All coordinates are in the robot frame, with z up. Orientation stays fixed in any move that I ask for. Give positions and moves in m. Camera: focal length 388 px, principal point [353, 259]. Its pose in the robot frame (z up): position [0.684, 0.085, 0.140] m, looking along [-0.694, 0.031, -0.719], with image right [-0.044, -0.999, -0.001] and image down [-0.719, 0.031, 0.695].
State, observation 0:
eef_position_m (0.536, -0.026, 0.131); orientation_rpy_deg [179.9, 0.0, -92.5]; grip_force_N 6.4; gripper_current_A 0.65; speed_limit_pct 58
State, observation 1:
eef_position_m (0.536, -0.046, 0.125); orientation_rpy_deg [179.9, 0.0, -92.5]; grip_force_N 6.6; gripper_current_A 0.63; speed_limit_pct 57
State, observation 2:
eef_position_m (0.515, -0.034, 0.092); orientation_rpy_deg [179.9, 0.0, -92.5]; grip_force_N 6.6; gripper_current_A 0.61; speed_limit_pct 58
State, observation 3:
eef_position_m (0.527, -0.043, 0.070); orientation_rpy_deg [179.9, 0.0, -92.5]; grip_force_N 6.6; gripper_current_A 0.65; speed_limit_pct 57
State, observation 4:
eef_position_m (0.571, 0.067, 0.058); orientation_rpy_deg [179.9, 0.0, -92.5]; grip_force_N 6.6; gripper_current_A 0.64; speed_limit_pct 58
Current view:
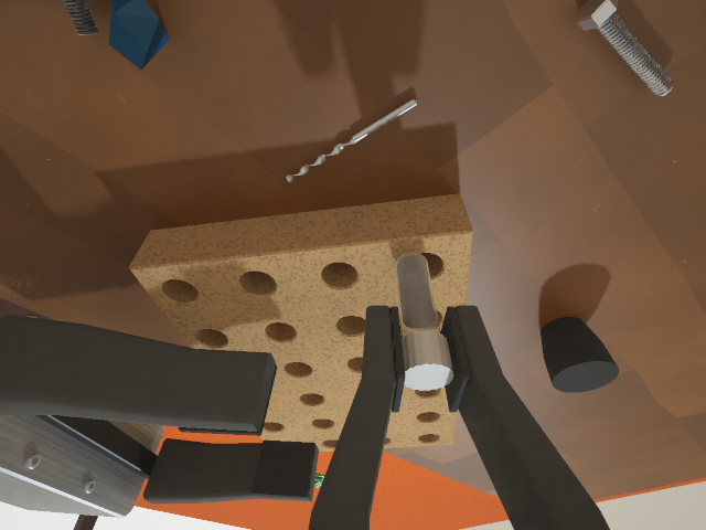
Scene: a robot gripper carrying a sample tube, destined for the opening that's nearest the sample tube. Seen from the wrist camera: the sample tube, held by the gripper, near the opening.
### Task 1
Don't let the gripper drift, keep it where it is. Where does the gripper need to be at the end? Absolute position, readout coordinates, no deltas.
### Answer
(0.571, 0.067, 0.058)
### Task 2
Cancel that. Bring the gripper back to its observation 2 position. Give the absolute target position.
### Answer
(0.515, -0.034, 0.092)
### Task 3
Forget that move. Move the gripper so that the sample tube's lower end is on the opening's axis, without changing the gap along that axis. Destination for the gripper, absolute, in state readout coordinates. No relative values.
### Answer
(0.566, 0.061, 0.058)
